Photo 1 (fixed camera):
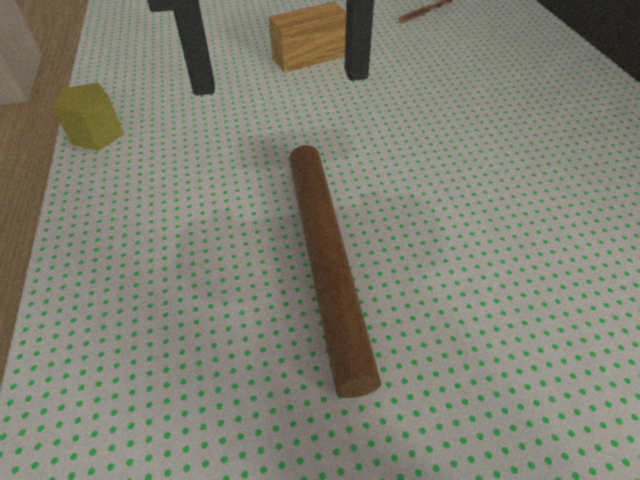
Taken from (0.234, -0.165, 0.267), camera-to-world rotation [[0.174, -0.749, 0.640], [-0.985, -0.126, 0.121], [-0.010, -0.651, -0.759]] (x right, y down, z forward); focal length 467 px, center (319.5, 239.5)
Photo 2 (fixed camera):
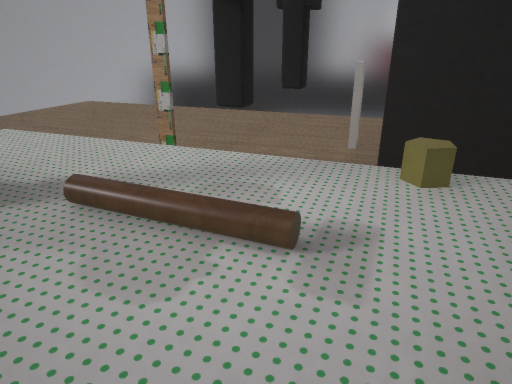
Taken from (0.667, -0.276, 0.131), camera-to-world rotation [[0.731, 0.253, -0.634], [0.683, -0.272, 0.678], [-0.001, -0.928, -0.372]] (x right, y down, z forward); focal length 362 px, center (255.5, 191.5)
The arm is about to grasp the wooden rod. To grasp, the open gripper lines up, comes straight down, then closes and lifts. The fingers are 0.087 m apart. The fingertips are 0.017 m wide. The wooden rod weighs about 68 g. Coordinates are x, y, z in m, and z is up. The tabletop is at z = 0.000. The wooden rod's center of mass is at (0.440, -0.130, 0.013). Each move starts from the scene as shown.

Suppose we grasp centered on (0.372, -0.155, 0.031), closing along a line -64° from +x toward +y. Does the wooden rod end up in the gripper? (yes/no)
no

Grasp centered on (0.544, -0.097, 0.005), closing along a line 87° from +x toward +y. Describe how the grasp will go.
A finger catches its edge, and pushes it aside.

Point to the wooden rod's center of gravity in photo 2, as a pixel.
(171, 206)
